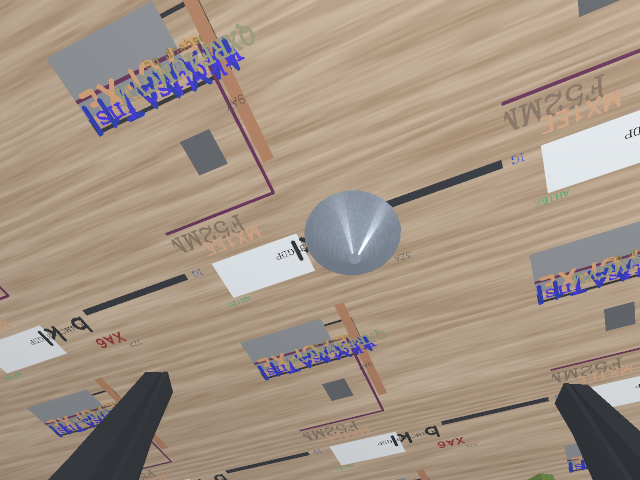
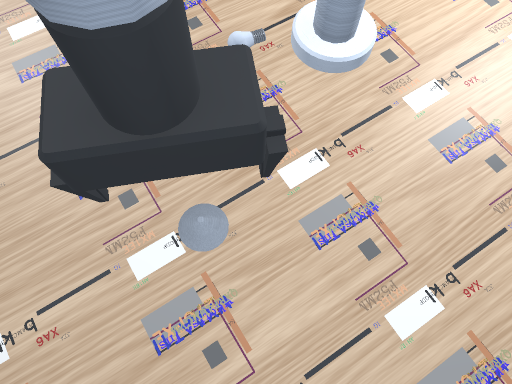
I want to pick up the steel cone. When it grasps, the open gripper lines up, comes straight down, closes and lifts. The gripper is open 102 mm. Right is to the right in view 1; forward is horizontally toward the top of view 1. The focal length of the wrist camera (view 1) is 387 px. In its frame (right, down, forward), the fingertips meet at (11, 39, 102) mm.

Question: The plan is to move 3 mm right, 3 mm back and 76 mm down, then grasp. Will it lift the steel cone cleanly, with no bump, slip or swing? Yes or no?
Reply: No

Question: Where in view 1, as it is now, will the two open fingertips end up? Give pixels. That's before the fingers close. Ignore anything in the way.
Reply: (240, 247) and (473, 252)

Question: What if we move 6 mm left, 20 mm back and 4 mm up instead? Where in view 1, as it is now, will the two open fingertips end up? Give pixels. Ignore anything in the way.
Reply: (158, 443) and (523, 454)

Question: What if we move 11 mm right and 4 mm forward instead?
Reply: (210, 370) and (607, 382)

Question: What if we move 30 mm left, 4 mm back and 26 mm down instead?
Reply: (111, 323) and (420, 331)

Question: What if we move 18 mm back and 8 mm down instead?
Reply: (191, 401) and (526, 411)

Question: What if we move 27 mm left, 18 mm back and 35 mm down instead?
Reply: (143, 337) and (419, 344)

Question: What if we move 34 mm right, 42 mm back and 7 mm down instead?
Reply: (304, 455) and (615, 465)
